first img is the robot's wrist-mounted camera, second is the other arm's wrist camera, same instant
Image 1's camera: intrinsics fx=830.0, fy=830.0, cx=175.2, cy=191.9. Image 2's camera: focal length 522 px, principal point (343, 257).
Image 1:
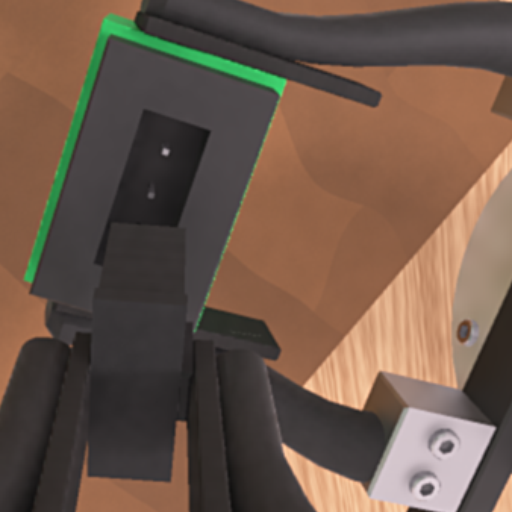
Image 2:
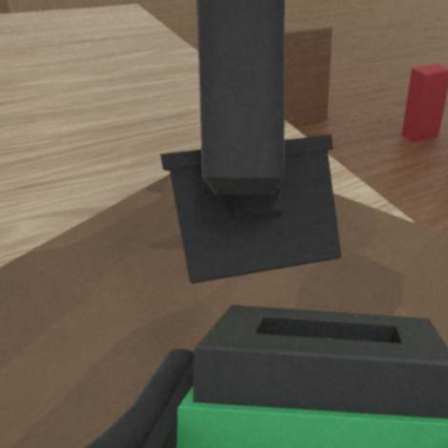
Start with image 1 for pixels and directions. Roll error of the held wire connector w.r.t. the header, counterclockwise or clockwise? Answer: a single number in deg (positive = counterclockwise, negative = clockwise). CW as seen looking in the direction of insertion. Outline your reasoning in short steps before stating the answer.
Across its leading end, its midline runs from (108, 298) to (179, 304)
Matched to the header, that would run from (109, 291) to (177, 311)
So it's rolled about 14° counterclockwise
=> 14

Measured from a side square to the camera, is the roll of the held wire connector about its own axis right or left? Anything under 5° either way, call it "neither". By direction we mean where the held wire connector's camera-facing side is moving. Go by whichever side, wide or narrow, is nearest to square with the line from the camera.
neither

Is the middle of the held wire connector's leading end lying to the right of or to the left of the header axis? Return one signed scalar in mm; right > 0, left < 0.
-0.5

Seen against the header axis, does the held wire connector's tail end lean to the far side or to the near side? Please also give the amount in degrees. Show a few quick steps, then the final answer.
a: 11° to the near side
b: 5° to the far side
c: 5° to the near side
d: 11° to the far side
If it were straight, the held wire connector would be seen about 22° from end-on
It's seen about 33° from end-on
Its tail end leans 33 - 22 = 11° to the far side, so its leading end points to the near side
=> d

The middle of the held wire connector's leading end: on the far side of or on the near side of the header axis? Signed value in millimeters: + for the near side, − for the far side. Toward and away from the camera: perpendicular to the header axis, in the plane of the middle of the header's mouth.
-10.2

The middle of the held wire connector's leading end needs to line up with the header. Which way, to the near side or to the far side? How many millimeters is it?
10.2 mm to the near side
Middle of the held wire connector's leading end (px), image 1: (143, 301)
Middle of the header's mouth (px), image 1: (151, 198)
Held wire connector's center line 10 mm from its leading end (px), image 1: (138, 352)
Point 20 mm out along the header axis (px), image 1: (149, 248)
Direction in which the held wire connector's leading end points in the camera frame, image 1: [0.02, -0.43, 0.90]
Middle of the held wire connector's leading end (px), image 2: (265, 266)
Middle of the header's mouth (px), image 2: (329, 329)
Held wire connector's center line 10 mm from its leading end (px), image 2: (254, 197)
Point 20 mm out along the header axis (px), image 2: (338, 198)
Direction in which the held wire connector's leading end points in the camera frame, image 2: [0.13, 0.98, 0.17]
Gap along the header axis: 9.6 mm
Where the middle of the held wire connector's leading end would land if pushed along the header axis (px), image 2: (262, 329)
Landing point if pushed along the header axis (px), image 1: (144, 273)
